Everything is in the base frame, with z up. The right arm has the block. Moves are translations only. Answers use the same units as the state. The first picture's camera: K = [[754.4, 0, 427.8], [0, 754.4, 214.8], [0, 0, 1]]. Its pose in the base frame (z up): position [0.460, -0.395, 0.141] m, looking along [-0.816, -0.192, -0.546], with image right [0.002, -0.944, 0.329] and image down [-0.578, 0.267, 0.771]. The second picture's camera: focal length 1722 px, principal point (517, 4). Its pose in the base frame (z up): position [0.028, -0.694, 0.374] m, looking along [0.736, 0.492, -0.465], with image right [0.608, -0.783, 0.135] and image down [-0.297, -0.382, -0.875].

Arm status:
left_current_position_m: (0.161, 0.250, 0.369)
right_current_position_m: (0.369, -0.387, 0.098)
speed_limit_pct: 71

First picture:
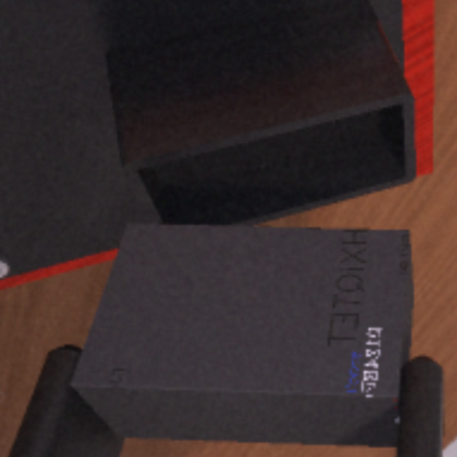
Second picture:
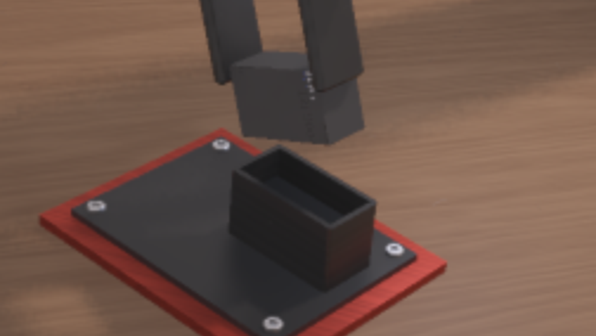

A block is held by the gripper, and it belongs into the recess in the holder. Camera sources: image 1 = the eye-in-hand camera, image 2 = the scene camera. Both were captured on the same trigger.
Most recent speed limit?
71%

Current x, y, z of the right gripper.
(0.369, -0.387, 0.098)

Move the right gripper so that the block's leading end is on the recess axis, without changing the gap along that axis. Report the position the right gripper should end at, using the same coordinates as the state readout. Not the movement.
(0.367, -0.391, 0.098)
